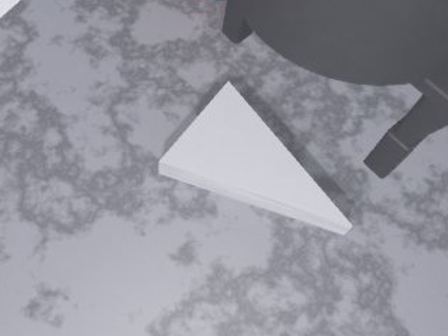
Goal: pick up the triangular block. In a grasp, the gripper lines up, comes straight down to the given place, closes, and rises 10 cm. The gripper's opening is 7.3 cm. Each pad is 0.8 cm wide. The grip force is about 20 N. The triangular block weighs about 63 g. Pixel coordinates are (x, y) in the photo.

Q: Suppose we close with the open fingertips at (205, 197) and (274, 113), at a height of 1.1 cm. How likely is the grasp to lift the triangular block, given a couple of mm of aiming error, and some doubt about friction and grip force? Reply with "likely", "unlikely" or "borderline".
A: likely
